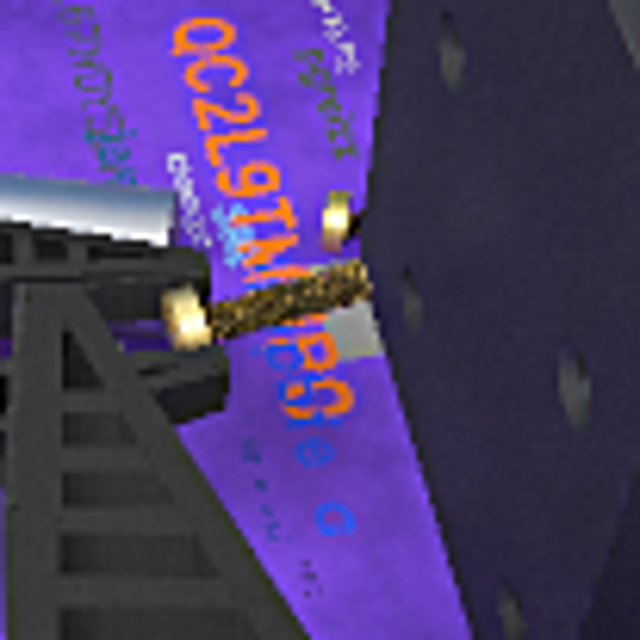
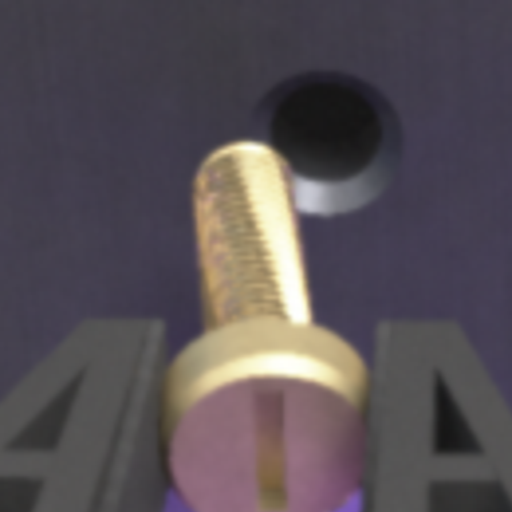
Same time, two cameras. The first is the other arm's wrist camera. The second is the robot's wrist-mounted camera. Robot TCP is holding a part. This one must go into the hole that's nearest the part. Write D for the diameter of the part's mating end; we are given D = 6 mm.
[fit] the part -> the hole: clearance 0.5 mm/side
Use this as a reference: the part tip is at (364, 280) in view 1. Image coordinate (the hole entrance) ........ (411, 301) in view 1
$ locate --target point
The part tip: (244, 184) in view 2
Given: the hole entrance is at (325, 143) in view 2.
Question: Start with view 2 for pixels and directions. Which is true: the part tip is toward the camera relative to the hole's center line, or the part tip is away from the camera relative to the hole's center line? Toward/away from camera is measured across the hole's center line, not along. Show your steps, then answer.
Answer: View 2: leading end at (244, 184), hole at (325, 143)
View 1: leading end at (364, 280), hole at (411, 301)
Let g be the gap along the axis, d the offset away from view 2's camera, and s the offset to the right in view 2
s ≈ -4.6 mm
In view 2 it looks 2.8 mm out along the axis: 0.43 g + 0.9 d + 0.03 s = 2.8
In view 1 it looks 5.5 mm out along the axis: 0.97 g + 0.2 d - 0.1 s = 5.5
Solving: g = 5.0 mm, d = 0.9 mm
Answer: away
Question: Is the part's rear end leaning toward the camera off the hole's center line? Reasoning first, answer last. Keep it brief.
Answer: If it were straight, the part would be seen about 26° from end-on
It's seen about 32° from end-on
Its rear end leans 32 - 26 = 6° away from the camera, so its leading end points toward the camera
Answer: no
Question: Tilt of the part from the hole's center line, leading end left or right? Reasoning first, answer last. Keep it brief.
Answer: Leading end at (244, 184)
20 mm back along its center line: (263, 383)
If it were straight, that would be at (223, 352)
The difference has a component of 42.9 px right
At about 19.01 px/mm, that's 42.9 / 19.01 = 2.3 mm
Its rear end leans asin(2.3 / 20) = 7° that way, so its leading end points left
Answer: left
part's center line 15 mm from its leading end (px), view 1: (254, 311)
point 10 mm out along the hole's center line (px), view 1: (335, 312)
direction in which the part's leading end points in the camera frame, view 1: [0.96, -0.28, 0.04]
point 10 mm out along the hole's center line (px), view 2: (320, 217)
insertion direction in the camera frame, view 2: [-0.02, -0.48, 0.88]
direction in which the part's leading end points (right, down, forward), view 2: [-0.12, -0.57, 0.82]
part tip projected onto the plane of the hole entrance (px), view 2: (248, 148)
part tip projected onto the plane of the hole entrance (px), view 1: (402, 274)
